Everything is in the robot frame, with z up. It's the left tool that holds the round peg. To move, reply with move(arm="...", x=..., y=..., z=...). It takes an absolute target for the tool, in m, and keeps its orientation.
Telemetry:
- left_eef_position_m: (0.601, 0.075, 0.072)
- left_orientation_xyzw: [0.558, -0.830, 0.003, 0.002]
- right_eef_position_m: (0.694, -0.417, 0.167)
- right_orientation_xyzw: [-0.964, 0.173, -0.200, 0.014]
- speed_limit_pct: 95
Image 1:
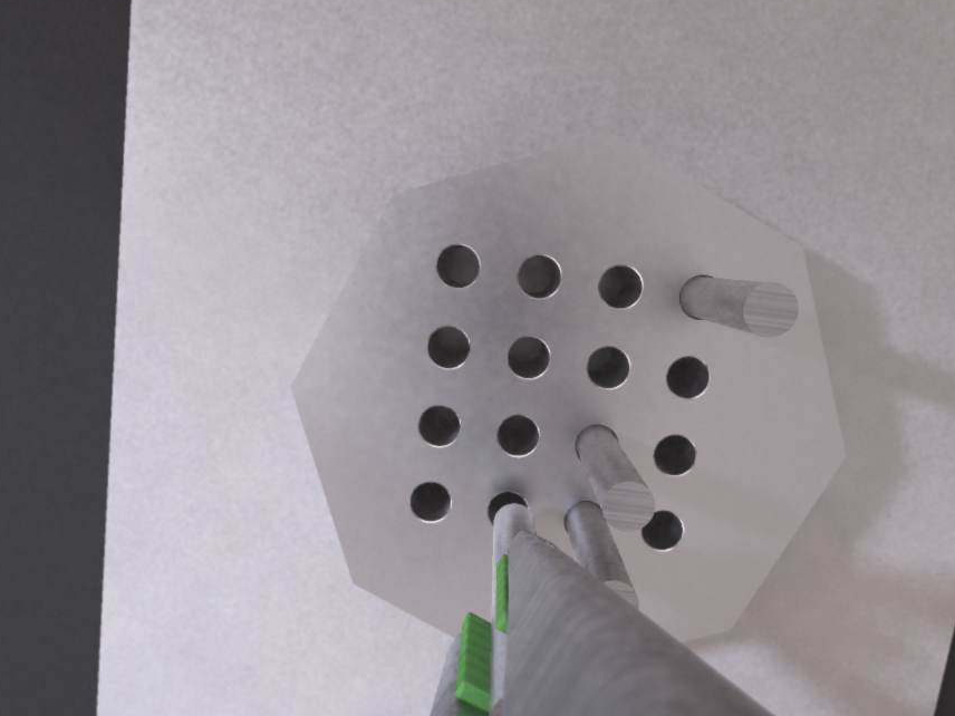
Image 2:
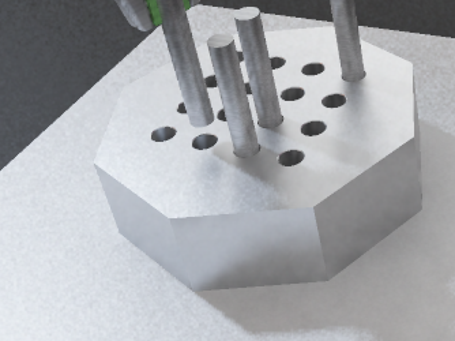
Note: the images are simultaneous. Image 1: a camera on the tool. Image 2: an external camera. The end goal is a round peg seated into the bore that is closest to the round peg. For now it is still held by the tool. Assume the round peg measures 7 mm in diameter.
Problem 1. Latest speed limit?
95%
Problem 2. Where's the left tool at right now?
(0.601, 0.075, 0.072)
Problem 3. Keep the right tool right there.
move(arm="right", x=0.694, y=-0.417, z=0.167)
